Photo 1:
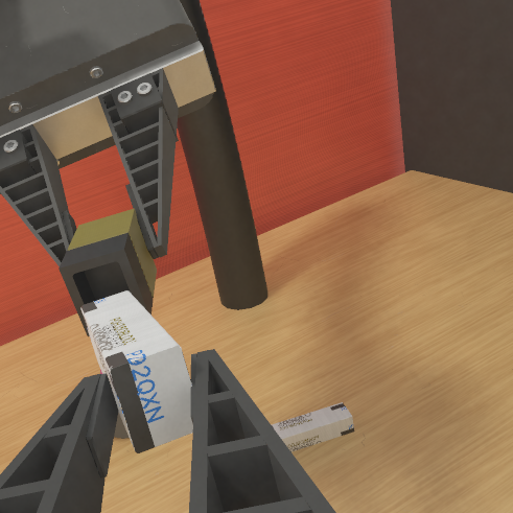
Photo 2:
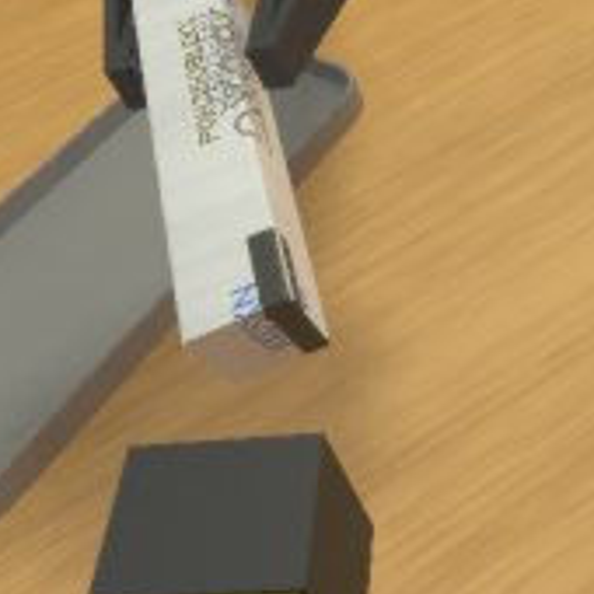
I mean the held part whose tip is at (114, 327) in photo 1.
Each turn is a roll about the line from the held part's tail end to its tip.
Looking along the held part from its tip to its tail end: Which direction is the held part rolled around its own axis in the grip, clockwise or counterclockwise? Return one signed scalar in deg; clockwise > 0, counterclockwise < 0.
2
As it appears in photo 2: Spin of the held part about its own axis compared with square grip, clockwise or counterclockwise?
clockwise
